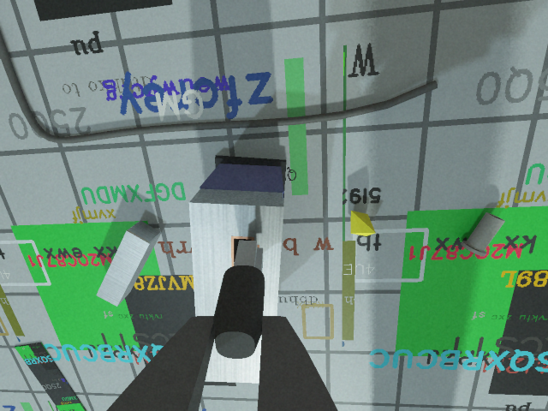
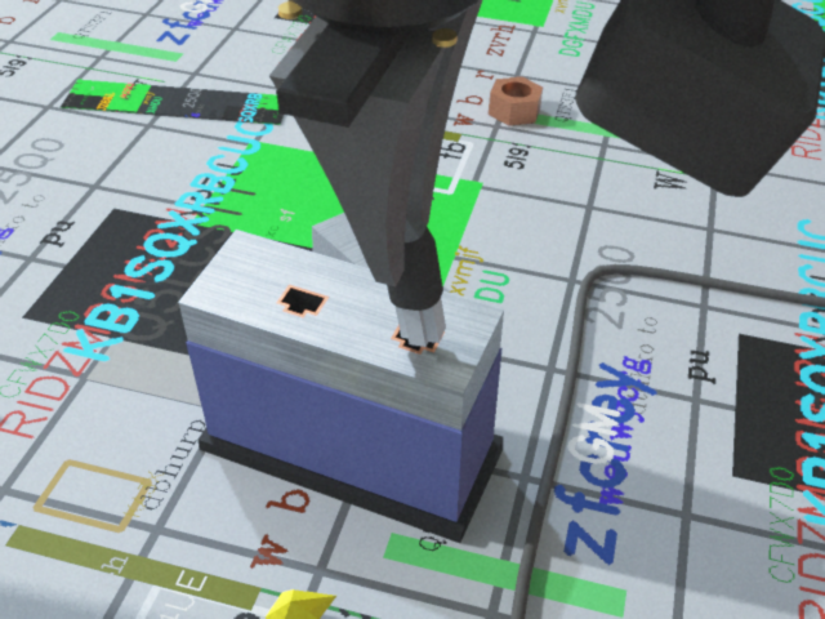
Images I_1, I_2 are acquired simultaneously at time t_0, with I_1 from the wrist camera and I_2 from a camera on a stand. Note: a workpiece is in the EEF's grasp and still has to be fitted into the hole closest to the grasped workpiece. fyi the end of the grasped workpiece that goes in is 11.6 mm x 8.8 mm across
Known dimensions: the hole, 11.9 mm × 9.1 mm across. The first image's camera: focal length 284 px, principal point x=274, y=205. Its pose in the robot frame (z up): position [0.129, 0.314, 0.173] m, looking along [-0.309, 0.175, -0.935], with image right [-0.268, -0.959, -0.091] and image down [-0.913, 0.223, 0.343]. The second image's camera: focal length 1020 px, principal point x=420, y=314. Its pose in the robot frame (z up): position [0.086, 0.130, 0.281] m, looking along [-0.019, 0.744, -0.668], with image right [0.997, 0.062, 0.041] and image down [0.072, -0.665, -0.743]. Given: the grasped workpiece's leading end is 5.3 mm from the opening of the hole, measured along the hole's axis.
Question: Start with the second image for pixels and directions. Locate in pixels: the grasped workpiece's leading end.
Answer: x=424, y=332
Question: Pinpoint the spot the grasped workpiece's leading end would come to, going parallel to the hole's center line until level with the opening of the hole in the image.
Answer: x=423, y=345
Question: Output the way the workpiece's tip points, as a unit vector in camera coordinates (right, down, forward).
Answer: [0.14, 0.73, 0.67]
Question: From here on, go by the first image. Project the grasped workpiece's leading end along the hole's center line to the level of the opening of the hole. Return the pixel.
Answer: x=249, y=245
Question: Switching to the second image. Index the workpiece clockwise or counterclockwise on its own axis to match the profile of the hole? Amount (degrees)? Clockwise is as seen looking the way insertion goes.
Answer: clockwise, 3°
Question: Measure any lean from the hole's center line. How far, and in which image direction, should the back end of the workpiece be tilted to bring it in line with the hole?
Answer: 8° to the right
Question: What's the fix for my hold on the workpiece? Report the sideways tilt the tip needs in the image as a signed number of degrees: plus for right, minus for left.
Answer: -8°
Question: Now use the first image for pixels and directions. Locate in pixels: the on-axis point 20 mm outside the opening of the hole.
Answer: x=236, y=282
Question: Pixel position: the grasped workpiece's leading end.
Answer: x=248, y=252
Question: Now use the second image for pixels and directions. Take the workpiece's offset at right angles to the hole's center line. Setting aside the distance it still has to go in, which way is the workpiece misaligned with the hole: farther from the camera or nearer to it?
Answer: Nearer
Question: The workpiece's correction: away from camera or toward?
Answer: Away from the camera.
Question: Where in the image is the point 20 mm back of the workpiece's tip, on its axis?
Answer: x=414, y=281
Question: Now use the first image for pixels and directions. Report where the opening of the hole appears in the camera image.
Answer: x=242, y=252
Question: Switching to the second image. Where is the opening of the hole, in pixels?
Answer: x=417, y=335
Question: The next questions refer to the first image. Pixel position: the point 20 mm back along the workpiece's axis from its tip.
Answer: x=242, y=292
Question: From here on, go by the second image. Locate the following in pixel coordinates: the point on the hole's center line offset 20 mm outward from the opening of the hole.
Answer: x=418, y=287
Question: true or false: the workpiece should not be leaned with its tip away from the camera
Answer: false
